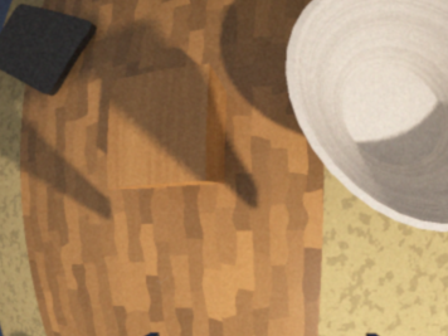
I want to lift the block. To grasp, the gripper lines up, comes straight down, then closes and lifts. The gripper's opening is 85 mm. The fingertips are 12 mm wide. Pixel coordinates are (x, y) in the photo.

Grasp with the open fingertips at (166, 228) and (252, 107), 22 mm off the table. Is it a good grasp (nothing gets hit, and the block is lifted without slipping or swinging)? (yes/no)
no
